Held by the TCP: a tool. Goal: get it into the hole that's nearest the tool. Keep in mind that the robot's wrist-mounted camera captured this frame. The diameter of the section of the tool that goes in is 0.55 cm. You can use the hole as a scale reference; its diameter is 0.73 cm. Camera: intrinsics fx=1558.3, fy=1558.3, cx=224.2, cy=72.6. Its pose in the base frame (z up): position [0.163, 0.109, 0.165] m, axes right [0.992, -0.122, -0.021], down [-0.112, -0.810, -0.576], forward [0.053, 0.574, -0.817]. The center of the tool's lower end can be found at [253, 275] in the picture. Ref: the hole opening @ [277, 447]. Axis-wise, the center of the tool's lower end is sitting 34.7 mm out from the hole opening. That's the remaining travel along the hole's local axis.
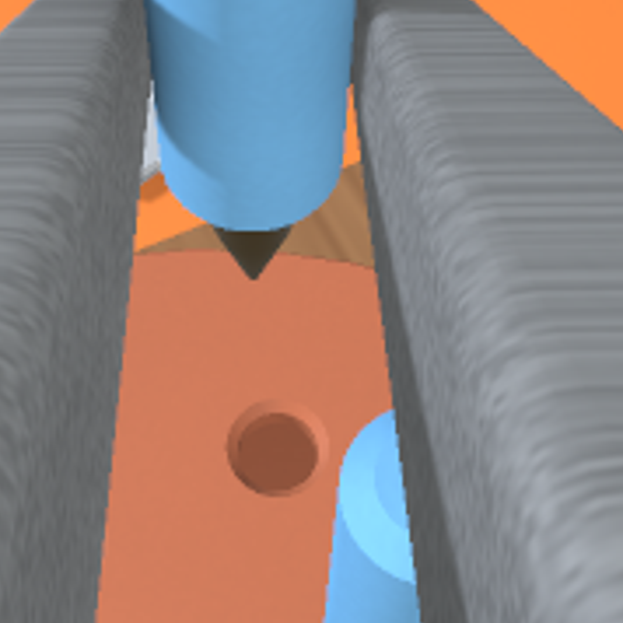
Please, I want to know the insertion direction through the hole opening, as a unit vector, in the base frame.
[0.00, 0.00, -1.00]
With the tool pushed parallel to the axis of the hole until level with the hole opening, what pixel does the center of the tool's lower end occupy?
[255, 458]
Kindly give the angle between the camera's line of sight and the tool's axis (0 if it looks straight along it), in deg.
28 degrees
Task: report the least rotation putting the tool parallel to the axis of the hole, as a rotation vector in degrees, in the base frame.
[0, 0, 0]
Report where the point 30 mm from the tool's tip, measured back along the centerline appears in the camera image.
[249, 19]
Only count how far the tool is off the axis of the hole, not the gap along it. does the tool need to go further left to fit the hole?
no
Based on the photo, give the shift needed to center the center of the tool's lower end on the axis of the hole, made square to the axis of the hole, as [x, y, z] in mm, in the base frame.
[2.1, 0.8, 0.0]
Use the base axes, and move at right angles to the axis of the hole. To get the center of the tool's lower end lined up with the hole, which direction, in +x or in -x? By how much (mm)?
+x, 2 mm
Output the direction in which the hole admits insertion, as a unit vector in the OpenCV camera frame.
[0.02, 0.58, 0.82]
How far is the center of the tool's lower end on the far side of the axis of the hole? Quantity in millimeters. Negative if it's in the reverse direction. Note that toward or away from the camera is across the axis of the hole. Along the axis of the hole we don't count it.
-1
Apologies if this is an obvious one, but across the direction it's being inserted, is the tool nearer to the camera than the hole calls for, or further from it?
nearer
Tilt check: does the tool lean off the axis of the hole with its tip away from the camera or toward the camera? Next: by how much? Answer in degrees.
0 degrees
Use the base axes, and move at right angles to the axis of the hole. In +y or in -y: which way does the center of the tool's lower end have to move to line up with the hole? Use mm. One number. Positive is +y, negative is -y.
1
